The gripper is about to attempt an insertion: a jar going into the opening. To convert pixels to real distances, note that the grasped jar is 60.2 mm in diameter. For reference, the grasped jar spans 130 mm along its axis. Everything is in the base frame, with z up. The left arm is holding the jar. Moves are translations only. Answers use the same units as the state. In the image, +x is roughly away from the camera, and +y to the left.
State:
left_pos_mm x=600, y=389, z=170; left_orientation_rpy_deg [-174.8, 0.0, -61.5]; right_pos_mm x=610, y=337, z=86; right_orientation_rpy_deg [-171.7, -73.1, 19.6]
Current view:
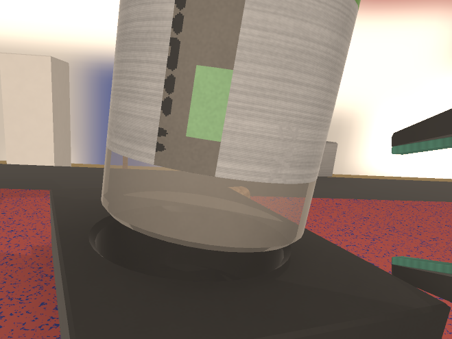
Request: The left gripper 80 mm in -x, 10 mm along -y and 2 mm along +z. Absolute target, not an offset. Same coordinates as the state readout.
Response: x=520, y=379, z=172

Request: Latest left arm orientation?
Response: [-174.8, 0.0, -61.5]

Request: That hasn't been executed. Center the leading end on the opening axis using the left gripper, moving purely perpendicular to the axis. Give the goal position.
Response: x=608, y=393, z=170
